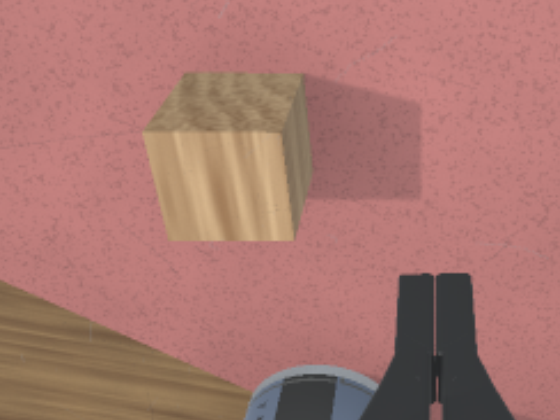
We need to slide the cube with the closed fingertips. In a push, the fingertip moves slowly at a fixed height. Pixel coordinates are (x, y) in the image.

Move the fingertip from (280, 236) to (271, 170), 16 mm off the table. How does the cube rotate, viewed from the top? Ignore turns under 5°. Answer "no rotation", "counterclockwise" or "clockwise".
counterclockwise

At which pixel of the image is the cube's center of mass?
(238, 154)

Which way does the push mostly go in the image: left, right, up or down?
up
